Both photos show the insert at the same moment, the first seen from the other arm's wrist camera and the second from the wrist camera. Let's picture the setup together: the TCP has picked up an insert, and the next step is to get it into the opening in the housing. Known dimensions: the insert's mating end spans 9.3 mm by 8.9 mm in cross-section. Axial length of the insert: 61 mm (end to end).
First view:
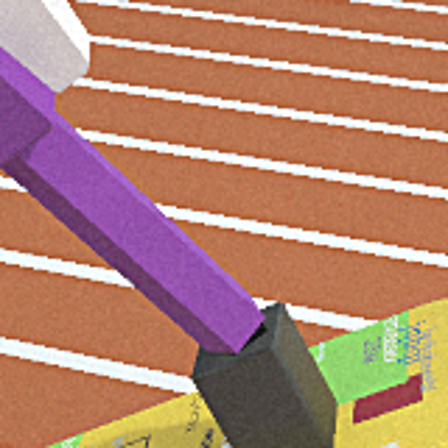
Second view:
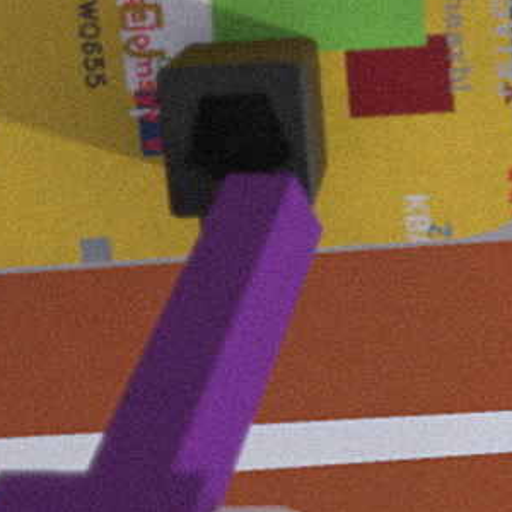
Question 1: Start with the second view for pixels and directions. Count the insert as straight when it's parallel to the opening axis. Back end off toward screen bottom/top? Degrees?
Toward screen bottom, 18.6°
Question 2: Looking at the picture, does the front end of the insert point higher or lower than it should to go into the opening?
higher
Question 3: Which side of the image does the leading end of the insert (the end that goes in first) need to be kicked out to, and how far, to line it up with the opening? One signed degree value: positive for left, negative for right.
8.2°
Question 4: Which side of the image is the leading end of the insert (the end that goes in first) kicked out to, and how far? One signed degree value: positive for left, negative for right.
-8.2°
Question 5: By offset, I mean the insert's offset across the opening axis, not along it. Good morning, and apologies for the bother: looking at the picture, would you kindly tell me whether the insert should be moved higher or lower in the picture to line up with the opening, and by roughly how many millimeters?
Higher, by 6 mm
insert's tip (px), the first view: (234, 326)
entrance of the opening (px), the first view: (236, 338)
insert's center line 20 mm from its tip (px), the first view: (138, 237)
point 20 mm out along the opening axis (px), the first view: (167, 215)
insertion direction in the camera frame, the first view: [0.49, 0.78, 0.38]
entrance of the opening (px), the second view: (236, 140)
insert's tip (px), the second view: (267, 214)
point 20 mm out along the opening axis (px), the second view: (207, 186)
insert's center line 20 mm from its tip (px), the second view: (210, 349)
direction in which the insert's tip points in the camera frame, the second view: [0.07, -0.53, 0.85]
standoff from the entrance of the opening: 4 mm
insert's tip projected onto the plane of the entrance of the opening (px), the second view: (271, 204)
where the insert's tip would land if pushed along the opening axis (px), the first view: (249, 352)
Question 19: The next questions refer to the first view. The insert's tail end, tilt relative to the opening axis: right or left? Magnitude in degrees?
14.6° left
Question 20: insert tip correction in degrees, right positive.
-14.6
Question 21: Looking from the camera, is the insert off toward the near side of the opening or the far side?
Near side
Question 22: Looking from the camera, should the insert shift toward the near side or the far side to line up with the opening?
Far side
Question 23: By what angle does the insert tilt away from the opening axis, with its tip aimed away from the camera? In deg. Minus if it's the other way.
+14.5
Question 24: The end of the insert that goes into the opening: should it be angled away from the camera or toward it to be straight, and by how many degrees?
Toward the camera, 14.5°
